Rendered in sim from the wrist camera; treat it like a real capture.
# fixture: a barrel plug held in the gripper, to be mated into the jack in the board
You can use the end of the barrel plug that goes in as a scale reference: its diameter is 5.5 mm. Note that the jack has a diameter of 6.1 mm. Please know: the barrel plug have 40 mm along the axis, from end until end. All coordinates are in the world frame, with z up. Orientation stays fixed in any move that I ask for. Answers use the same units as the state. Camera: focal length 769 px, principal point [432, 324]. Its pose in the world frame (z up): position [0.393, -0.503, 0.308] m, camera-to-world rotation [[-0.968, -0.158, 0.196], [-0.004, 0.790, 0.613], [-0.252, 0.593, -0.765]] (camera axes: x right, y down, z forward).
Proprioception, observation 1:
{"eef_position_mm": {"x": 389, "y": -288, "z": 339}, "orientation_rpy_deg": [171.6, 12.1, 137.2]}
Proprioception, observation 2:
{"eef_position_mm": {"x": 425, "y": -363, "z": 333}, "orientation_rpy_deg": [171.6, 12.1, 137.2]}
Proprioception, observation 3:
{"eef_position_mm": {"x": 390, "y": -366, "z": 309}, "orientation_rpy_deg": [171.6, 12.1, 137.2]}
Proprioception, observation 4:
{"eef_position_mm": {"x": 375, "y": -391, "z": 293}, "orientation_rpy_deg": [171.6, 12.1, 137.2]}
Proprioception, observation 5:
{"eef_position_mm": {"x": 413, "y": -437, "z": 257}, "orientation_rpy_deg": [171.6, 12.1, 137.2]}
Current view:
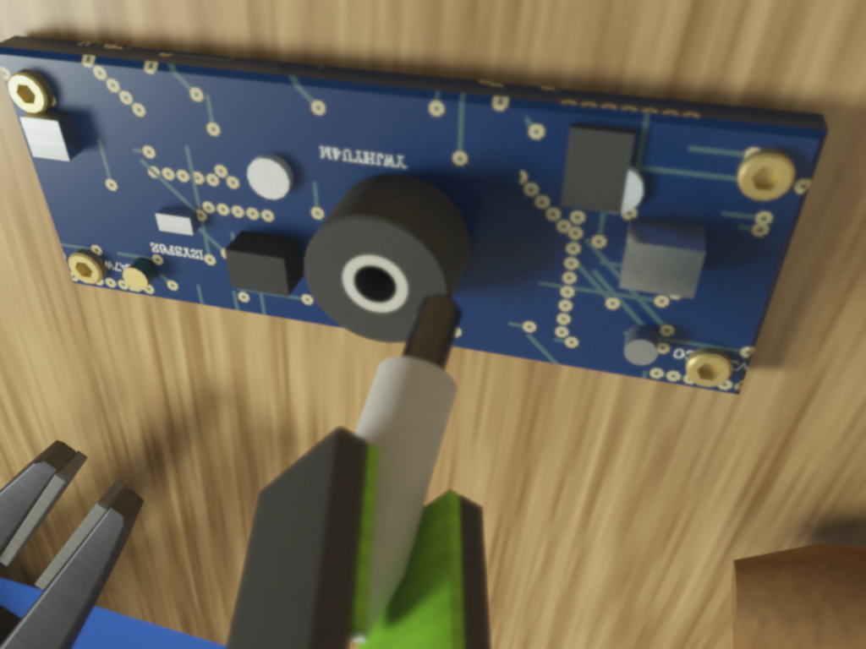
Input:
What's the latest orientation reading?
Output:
[171.6, 12.1, 137.2]
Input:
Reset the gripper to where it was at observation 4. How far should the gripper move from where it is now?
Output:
{"x": -38, "y": 46, "z": 36}
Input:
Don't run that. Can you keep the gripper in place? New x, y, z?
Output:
{"x": 413, "y": -437, "z": 257}
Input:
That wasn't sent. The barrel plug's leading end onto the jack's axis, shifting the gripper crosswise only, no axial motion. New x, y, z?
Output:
{"x": 423, "y": -436, "z": 257}
